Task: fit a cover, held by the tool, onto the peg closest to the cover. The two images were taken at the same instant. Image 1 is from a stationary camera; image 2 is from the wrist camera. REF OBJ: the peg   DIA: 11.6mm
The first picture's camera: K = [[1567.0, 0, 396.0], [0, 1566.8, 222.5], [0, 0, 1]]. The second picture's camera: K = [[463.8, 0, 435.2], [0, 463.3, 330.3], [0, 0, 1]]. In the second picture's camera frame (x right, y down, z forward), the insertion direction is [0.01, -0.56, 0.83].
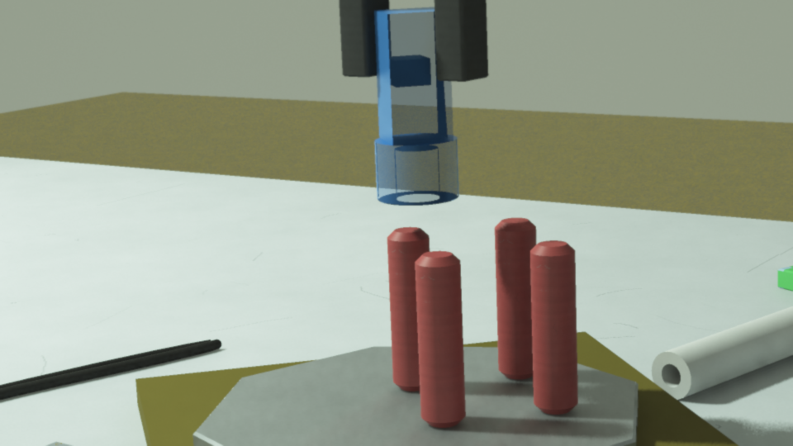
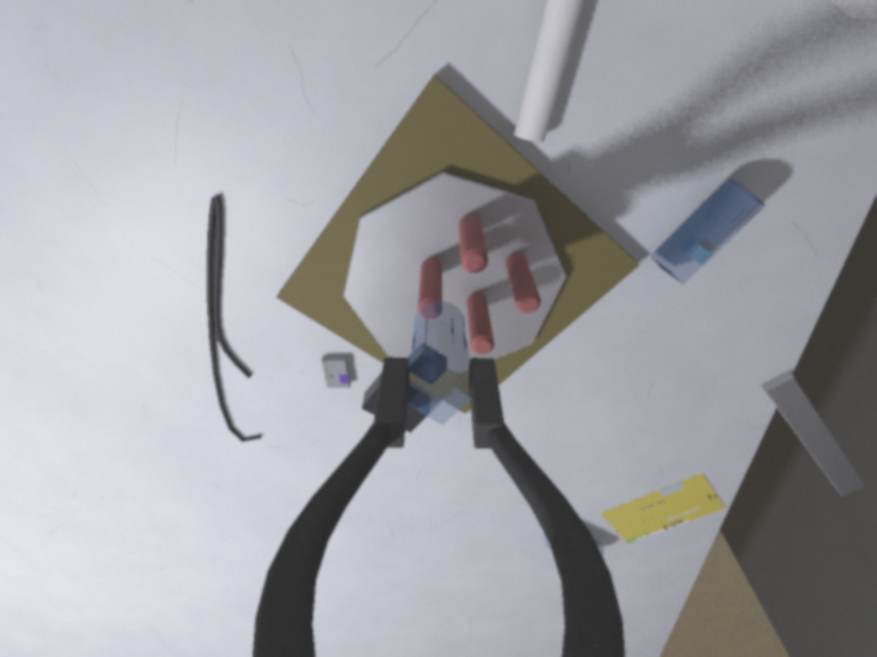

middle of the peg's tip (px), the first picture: (407, 229)
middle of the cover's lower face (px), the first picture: (418, 198)
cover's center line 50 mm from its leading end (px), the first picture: (410, 11)
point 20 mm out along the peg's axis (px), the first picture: (404, 157)
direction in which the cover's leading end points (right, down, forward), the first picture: [0.04, 0.98, 0.20]
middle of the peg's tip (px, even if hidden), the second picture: (430, 310)
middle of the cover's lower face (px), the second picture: (439, 322)
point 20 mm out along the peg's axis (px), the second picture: (429, 335)
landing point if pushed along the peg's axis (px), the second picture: (439, 311)
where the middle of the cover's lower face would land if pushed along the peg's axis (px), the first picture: (419, 231)
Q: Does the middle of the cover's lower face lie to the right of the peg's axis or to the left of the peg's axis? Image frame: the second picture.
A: right
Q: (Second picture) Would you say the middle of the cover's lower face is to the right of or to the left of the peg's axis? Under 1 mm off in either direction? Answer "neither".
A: right
